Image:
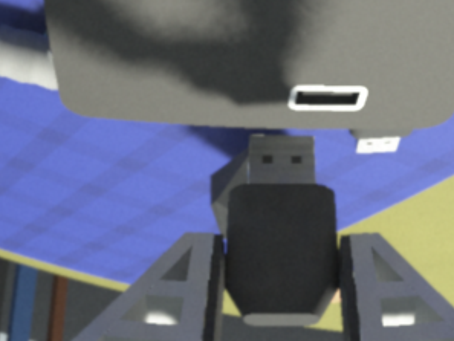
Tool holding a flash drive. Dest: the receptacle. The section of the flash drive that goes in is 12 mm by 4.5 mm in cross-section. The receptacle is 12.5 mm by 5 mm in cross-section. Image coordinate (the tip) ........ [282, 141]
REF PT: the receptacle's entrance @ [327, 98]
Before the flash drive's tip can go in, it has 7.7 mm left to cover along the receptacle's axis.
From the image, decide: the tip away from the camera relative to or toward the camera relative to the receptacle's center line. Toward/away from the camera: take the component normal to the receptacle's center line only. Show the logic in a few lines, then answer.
Tip at [282, 141], receptacle at [327, 98]
Gap along the axis ≈ 7.7 mm
Pushed straight in, it lands at [280, 108]
Its miss has a component of 6.3 px away from the camera
Scale that way ≈ 3.06 px/mm
Offset = 6.3 / 3.06 = 2.1 mm
=> away
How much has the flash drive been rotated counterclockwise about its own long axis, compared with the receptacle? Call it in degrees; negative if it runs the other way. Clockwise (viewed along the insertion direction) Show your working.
Across its tip, its midline runs from [250, 140] to [314, 141]
Matched to the receptacle, that would run from [250, 138] to [313, 142]
So it's rolled about 6° counterclockwise
=> 6
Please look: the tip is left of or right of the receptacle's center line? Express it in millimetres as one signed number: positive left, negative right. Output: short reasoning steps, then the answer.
Tip at [282, 141], receptacle at [327, 98]
Gap along the axis ≈ 7.7 mm
Pushed straight in, it lands at [280, 108]
Its miss has a component of 48.2 px left
Scale that way ≈ 5.17 px/mm
Offset = 48.2 / 5.17 = 9.3 mm
=> 9.3
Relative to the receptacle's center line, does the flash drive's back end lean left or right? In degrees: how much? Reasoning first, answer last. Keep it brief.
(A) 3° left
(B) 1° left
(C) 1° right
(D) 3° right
Tip at [282, 141]
30 mm back along its center line: [281, 287]
If it were straight, that would be at [291, 286]
The difference has a component of 10.0 px left
At about 6.16 px/mm, that's 10.0 / 6.16 = 1.6 mm
Its back end leans asin(1.6 / 30) = 3° that way, so its tip points right
=> A
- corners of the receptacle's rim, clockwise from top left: [297, 89], [361, 90], [356, 106], [293, 105]
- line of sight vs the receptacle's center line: 53°
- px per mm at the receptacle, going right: 5.2
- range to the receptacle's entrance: 13.7 cm
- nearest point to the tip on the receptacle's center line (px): [331, 130]
